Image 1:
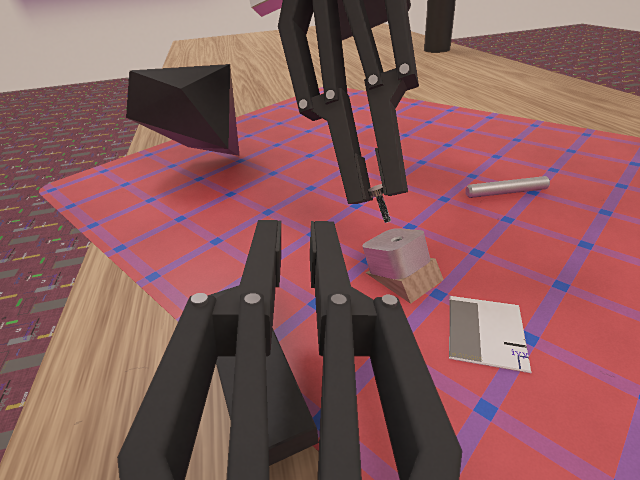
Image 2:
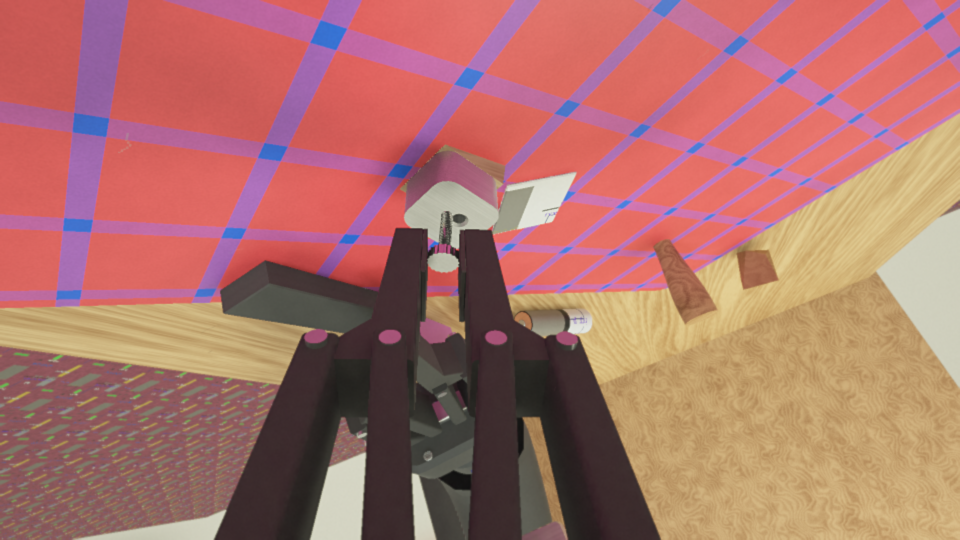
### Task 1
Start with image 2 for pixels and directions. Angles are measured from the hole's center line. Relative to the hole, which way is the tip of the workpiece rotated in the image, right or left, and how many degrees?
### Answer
Right, 3 degrees
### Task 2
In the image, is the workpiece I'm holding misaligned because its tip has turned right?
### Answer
Yes
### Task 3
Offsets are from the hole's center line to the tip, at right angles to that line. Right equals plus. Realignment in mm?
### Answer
3.9 mm
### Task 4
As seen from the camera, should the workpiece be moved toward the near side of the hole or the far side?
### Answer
far
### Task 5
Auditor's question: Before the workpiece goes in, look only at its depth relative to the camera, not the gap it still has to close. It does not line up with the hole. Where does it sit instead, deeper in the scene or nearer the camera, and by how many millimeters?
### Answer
Nearer the camera, 9.8 mm
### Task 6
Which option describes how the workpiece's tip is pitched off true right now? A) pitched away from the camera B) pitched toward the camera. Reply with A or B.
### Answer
B
